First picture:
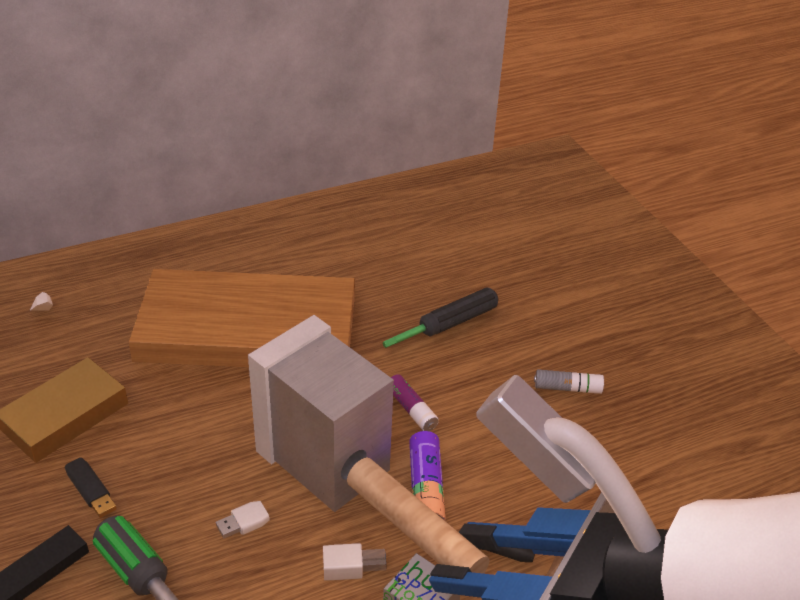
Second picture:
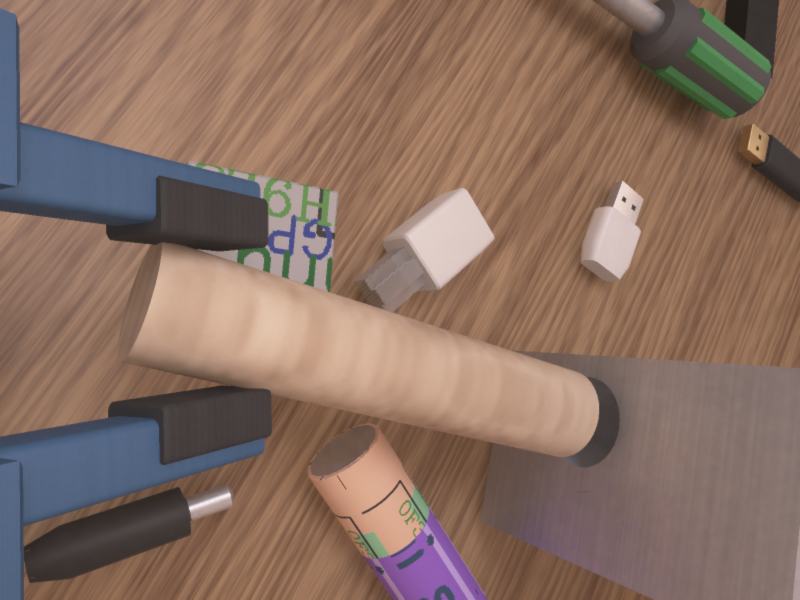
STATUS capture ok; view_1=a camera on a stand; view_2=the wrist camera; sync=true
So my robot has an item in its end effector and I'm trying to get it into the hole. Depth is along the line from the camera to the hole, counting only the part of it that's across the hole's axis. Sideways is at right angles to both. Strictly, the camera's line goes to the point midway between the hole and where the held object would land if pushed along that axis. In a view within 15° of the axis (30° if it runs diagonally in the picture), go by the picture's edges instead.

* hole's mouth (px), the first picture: (353, 464)
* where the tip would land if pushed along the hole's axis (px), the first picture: (352, 465)
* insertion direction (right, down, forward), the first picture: [-0.71, -0.48, 0.51]
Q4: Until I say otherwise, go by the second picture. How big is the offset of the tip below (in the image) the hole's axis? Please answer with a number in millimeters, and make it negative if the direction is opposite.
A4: -1.1
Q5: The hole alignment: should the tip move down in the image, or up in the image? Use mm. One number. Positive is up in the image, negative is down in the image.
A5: -1.1
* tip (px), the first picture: (359, 471)
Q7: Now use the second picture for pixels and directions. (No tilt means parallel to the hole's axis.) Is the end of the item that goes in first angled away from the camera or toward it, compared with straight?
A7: away
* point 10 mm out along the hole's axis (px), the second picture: (555, 415)
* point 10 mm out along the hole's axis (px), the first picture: (364, 473)
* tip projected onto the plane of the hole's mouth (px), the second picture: (583, 416)
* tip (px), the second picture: (563, 413)
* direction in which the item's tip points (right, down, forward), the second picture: [0.82, 0.27, 0.51]
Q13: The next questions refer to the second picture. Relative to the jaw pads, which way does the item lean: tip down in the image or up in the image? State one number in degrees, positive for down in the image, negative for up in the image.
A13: 16
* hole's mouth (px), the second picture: (583, 421)
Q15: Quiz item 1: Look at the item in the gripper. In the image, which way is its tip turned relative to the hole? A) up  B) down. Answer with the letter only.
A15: B
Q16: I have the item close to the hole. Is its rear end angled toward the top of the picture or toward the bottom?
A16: Top
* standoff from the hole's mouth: 6.9 mm
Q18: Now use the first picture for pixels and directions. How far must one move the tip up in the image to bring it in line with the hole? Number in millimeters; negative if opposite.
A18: 1.1
